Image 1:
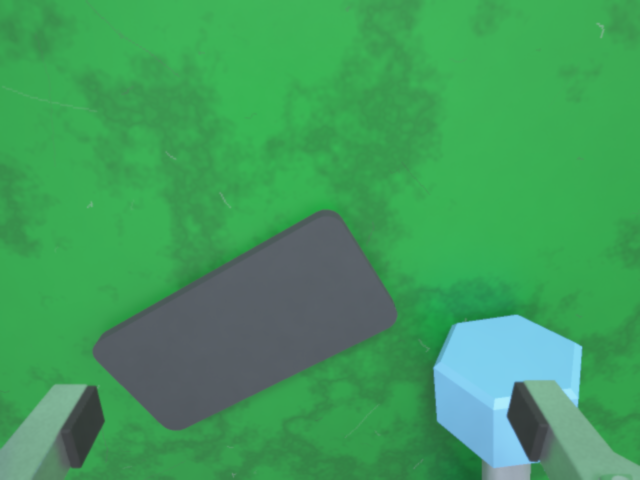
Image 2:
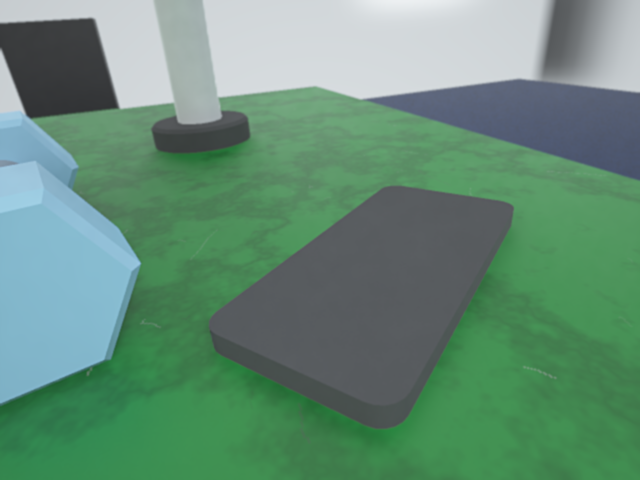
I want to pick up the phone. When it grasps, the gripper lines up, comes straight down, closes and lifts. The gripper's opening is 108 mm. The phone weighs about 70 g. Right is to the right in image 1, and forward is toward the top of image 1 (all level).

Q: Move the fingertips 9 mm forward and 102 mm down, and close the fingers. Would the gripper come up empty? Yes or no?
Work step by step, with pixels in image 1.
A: Open fingertips: (189, 222) and (426, 222)
Their height above the table: 6 mm
Way in: clear.
The fingers overlap it by 3 mm from their tips.
They meet a corner or a slope.
That's too steep for friction to hold.
Answer: Yes
